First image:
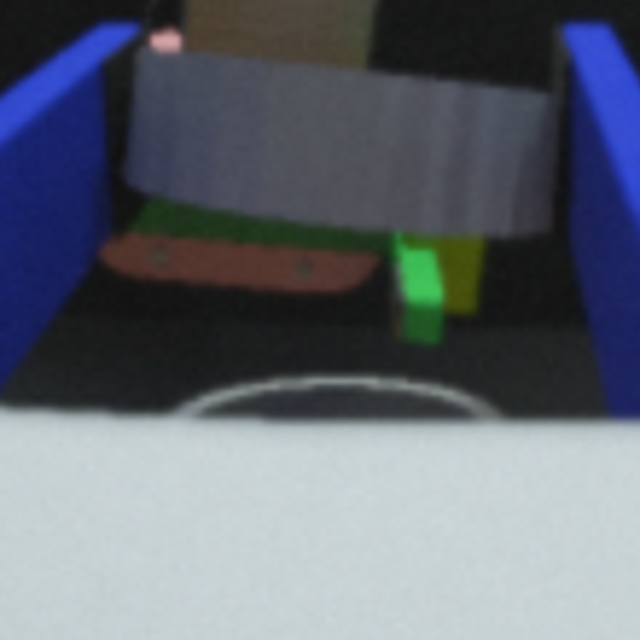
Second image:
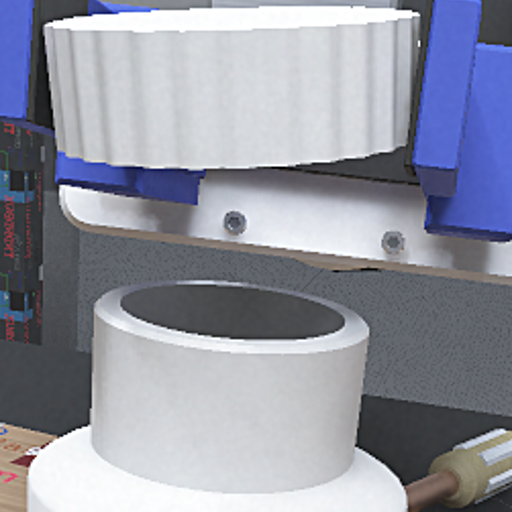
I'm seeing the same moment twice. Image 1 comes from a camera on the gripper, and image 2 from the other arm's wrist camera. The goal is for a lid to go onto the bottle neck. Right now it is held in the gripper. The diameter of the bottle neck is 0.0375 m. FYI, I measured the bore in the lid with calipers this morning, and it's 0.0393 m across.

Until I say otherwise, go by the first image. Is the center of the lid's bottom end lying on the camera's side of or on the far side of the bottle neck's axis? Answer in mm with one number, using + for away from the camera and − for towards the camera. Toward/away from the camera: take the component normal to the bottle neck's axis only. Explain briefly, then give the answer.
The first image: lower end at (337, 203), bottle neck at (333, 425)
The second image: lower end at (238, 138), bottle neck at (233, 310)
Let g be the gap along the axis, d the offset away from the first image's camera, and s the offset to the right in the first image
s ≈ 0.7 mm
In the first image it looks 23.2 mm out along the axis: 0.95 g + 0.31 d = 23.2
In the second image it looks 21.2 mm out along the axis: 0.97 g - 0.23 d + 0.02 s = 21.2
Solving: g = 22.9 mm, d = 4.6 mm
So: +4.6
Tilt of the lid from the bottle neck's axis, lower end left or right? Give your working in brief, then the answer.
Lower end at (337, 203)
10 mm back along its center line: (347, 108)
If it were straight, that would be at (336, 108)
The difference has a component of 11.4 px right
At about 9.56 px/mm, that's 11.4 / 9.56 = 1.2 mm
Its rear end leans asin(1.2 / 10) = 7° that way, so its lower end points left
So: Left
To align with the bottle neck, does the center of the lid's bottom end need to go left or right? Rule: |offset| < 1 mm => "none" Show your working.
Lower end at (337, 203), bottle neck at (333, 425)
Gap along the axis ≈ 22.9 mm
Pushed straight on, it lands at (340, 411)
Its miss has a component of 6.9 px right
Scale that way ≈ 9.42 px/mm
Offset = 6.9 / 9.42 = 0.7 mm
So: none
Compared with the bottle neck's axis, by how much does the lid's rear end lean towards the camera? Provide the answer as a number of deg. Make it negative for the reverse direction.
-3
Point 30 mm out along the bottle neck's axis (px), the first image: (329, 140)
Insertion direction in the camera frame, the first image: [0.00, 1.00, 0.04]
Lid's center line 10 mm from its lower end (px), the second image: (234, 52)
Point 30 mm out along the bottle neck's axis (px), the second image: (251, 76)
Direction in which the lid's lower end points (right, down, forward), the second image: [0.02, 0.89, 0.45]
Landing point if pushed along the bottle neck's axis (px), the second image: (224, 317)
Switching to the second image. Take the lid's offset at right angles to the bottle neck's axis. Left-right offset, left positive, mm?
1.1 mm
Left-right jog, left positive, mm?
-1.1 mm
